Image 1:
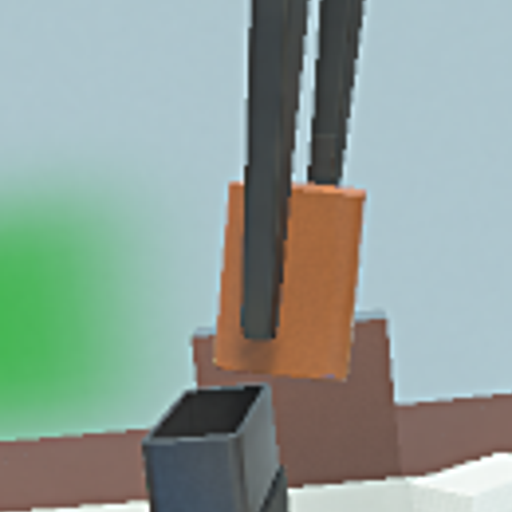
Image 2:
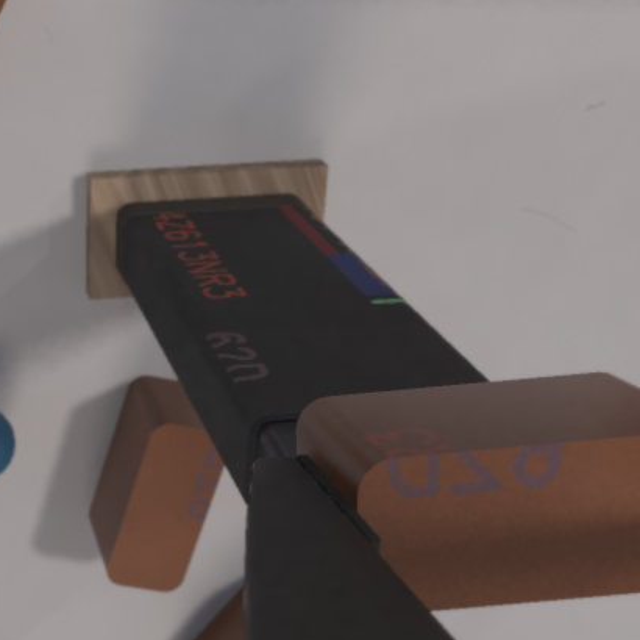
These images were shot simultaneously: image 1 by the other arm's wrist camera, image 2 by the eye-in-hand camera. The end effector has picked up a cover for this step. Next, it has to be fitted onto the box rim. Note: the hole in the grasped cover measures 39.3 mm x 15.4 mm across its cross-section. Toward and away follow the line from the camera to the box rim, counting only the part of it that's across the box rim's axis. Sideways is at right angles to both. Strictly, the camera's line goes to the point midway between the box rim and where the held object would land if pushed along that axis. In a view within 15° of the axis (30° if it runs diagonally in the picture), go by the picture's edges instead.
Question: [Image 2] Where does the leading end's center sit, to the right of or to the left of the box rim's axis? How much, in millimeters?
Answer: right, 8.7 mm
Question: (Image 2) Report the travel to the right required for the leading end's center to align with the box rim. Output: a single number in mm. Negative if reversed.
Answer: -8.7
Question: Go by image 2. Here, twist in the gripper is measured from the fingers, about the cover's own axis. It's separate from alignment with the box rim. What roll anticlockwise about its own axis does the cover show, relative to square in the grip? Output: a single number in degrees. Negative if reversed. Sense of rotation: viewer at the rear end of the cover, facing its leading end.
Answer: 5
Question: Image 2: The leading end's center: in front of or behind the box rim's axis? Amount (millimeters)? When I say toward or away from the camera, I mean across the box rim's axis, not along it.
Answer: in front, 9.3 mm
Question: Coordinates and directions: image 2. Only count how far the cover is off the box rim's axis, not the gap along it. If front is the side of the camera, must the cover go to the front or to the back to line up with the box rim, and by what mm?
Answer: To the back, 9.3 mm.
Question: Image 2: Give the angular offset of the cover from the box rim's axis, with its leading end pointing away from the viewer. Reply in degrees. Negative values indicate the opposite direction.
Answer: 10
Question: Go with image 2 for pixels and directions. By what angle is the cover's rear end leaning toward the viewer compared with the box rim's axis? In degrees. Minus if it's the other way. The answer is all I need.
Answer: 10
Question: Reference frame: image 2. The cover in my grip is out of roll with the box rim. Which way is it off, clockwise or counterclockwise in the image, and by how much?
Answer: Counterclockwise, by 3°.
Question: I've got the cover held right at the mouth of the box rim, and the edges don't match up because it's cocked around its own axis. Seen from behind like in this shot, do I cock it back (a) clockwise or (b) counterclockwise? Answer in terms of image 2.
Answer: a
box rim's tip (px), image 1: (210, 411)
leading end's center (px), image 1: (287, 355)
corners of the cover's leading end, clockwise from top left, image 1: (238, 332), (351, 343), (346, 382), (209, 369)
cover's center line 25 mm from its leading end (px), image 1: (302, 186)
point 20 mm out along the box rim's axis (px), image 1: (195, 280)
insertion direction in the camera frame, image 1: [0.11, 0.98, 0.14]
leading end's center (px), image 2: (461, 452)
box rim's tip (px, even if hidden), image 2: (419, 507)
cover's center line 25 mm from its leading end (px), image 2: (550, 523)
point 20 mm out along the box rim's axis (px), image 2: (483, 590)
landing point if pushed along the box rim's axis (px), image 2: (436, 425)
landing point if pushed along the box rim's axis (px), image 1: (292, 405)
